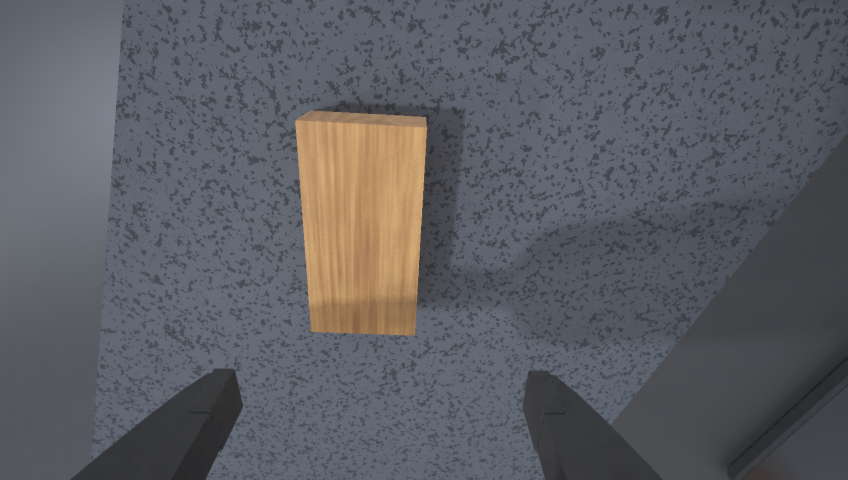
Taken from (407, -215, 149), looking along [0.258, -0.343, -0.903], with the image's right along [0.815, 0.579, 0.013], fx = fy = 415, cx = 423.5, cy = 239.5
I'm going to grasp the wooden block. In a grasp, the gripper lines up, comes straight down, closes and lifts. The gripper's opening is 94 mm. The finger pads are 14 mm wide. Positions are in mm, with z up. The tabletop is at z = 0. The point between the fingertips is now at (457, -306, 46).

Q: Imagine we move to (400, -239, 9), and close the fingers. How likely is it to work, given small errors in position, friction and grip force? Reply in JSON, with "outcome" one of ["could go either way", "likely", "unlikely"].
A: {"outcome": "could go either way"}

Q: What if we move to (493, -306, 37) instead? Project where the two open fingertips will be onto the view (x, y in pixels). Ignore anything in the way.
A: (340, 411) and (591, 412)
